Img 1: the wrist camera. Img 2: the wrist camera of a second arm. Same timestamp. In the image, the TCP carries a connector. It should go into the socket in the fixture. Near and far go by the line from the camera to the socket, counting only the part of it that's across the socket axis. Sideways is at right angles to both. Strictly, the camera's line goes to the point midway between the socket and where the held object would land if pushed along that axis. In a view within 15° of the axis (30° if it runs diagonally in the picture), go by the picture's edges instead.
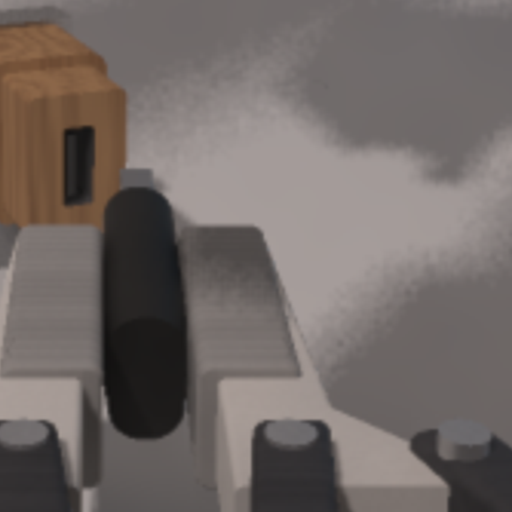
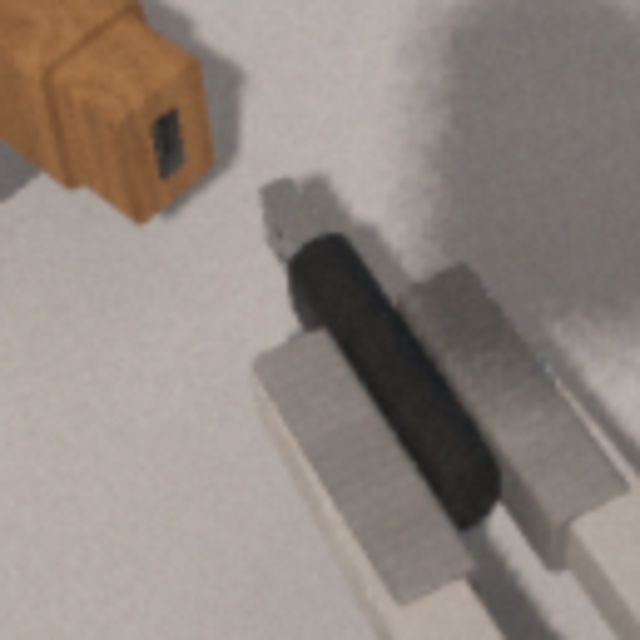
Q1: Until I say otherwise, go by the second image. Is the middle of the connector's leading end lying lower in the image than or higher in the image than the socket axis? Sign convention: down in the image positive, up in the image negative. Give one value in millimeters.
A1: -1
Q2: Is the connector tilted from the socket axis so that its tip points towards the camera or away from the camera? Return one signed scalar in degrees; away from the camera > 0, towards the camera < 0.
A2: +11.0
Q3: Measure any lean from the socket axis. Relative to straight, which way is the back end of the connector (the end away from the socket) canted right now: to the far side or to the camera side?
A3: Camera side
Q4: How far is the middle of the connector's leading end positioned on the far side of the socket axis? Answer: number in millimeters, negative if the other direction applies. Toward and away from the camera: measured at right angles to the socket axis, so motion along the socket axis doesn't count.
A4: 0
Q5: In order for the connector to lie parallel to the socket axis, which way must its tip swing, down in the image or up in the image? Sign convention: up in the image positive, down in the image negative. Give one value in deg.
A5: -18.4
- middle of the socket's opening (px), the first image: [78, 166]
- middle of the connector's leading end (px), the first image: [135, 208]
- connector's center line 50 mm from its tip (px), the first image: [146, 378]
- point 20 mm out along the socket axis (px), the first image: [129, 214]
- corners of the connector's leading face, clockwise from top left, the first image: [119, 167], [152, 167], [151, 249], [119, 249]
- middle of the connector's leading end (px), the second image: [277, 208]
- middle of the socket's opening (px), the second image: [168, 144]
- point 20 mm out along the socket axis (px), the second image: [276, 219]
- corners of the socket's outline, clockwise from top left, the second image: [150, 125], [176, 103], [186, 162], [160, 183]
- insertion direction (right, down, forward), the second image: [-0.76, -0.42, 0.49]
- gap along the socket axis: 19 mm
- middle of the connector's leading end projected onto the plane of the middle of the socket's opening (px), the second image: [175, 137]
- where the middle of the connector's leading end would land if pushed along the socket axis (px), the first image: [87, 164]
